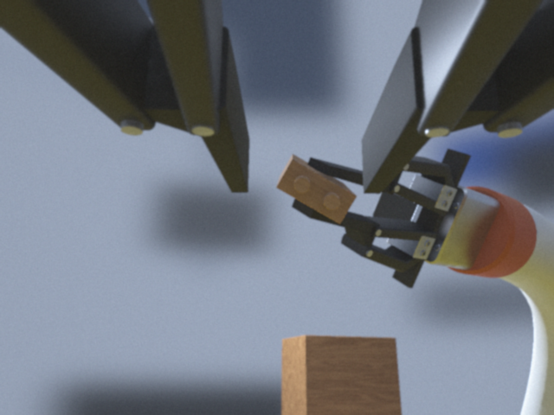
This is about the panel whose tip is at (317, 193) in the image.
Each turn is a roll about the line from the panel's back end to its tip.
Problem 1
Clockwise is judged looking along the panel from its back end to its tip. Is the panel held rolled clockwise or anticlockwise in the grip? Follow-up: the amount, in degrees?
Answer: anticlockwise, 10 degrees
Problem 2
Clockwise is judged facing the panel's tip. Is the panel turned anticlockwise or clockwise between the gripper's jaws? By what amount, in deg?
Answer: clockwise, 10 degrees
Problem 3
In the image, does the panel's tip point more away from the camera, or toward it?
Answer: toward
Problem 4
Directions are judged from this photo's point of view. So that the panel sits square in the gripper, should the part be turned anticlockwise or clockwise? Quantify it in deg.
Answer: anticlockwise, 10 degrees
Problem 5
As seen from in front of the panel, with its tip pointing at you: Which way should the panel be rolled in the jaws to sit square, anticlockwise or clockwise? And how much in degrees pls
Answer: anticlockwise, 10 degrees
